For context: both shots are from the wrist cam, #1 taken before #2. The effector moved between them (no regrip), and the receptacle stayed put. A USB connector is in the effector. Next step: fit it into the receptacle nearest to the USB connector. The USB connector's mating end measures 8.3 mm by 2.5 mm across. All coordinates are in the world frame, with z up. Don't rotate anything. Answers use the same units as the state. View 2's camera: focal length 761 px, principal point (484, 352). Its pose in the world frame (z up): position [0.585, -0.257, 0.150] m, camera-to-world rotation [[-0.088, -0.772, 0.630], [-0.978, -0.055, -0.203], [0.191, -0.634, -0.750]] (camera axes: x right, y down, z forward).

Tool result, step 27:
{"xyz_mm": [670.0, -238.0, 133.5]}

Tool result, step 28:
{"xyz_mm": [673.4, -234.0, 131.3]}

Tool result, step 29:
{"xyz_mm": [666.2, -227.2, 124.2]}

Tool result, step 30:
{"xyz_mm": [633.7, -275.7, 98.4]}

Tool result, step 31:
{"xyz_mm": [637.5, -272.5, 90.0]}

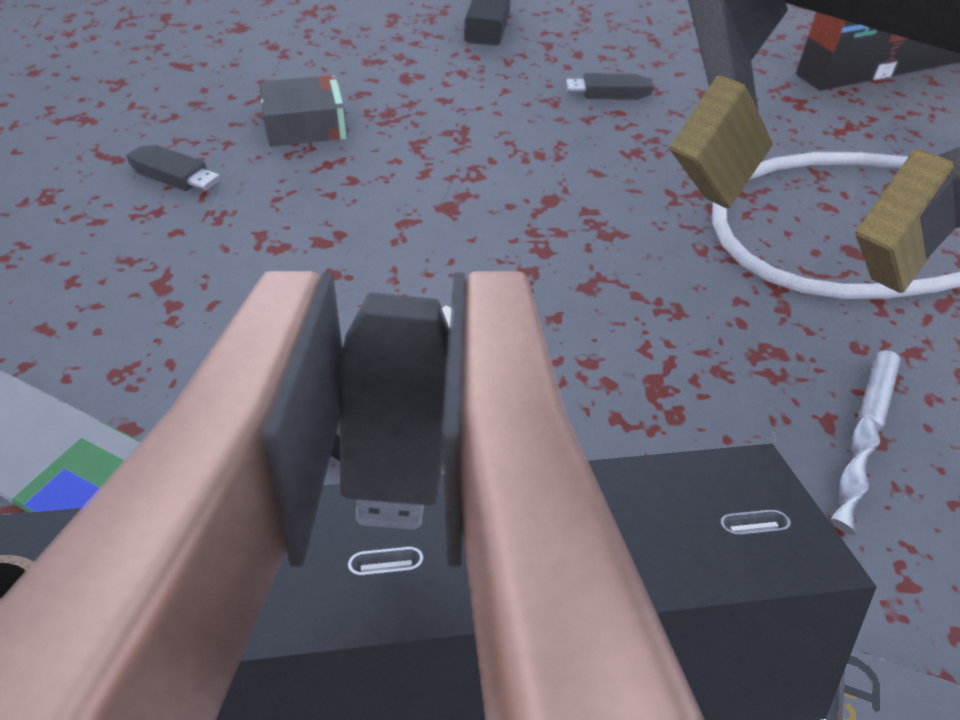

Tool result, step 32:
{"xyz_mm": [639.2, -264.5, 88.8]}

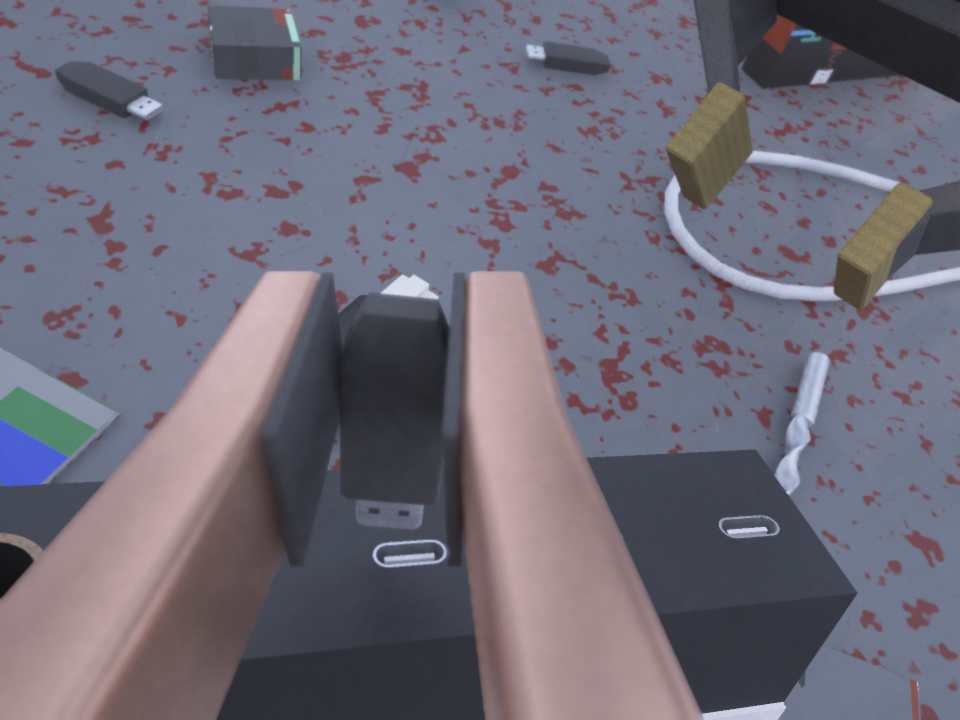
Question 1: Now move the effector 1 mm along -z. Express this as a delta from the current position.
[0.0, 0.0, -1.0]

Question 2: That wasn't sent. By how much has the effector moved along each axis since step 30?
[5.5, 11.2, -9.6]
